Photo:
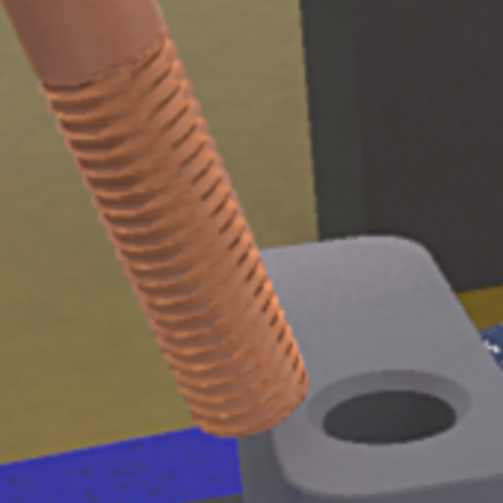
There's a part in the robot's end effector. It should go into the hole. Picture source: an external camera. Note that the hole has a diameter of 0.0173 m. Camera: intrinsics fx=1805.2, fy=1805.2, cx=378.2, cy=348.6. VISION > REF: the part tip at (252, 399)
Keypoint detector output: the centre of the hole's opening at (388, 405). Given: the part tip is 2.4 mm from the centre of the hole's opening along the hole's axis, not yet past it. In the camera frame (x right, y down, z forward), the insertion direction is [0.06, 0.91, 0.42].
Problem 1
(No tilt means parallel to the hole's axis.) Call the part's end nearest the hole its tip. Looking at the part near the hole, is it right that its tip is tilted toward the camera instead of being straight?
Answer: No

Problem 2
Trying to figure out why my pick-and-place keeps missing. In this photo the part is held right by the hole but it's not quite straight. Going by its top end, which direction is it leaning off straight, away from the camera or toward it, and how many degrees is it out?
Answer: Toward the camera, 11°

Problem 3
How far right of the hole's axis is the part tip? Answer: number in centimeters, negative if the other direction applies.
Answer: -1.7

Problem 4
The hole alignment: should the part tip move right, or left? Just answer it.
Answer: Right

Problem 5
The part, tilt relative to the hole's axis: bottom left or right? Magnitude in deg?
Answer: Right, 14°

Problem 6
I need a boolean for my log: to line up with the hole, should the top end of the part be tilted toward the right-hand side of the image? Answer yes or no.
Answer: yes
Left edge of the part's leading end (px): (198, 415)
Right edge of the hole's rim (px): (455, 400)
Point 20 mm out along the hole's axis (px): (378, 260)
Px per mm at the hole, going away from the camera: 3.5
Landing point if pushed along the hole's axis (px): (254, 416)
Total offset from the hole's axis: 1.7 cm
